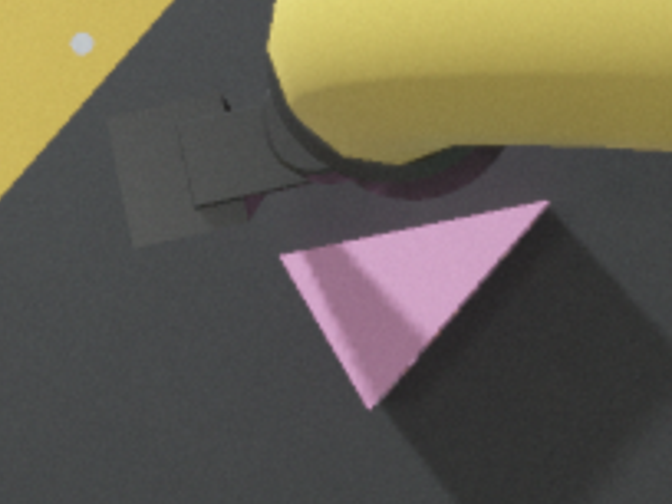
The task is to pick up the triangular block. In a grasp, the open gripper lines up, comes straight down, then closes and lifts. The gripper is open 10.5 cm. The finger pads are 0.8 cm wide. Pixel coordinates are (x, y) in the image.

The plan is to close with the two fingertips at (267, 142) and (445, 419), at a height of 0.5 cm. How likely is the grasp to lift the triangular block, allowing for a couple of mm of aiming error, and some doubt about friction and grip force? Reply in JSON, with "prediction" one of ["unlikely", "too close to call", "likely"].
{"prediction": "likely"}
